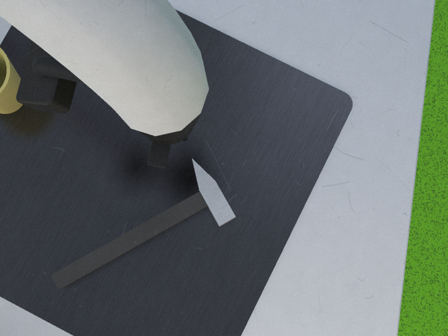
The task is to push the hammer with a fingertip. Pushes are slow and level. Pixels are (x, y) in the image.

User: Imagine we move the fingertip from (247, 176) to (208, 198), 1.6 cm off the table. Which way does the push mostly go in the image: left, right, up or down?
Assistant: left

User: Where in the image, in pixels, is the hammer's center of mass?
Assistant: (202, 202)

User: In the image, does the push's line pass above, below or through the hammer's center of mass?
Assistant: Through it

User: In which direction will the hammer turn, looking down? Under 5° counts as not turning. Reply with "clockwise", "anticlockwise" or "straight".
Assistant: straight
